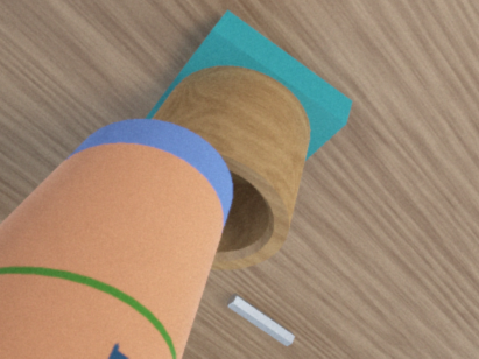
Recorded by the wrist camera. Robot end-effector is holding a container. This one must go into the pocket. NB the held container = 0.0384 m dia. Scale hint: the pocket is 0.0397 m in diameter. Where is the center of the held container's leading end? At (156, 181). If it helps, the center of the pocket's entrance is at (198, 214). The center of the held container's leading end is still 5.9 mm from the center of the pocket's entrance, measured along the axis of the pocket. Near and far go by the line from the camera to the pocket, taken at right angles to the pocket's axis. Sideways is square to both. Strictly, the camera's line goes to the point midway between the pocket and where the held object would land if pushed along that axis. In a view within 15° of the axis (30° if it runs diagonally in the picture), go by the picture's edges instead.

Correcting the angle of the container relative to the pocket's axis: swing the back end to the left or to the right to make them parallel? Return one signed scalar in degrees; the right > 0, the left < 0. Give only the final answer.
-0.9

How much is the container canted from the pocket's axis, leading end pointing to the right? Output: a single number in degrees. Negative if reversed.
-0.9

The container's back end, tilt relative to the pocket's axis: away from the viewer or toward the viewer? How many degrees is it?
11.0° toward

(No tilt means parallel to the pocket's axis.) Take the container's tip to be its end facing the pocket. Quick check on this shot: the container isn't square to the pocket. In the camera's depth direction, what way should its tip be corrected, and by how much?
Toward the camera, 11.0°

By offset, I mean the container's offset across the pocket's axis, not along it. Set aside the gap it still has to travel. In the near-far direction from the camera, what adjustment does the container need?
Move it farther from the camera.

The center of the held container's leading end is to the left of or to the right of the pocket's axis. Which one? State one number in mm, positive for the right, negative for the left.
-13.7

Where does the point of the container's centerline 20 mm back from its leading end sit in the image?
(120, 241)

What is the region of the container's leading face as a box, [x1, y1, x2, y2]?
[84, 122, 226, 234]

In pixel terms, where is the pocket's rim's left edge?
(131, 188)

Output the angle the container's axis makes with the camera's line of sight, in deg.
41.5

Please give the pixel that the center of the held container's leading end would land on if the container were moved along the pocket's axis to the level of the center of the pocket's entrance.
(167, 165)

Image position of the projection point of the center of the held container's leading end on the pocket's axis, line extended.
(190, 232)
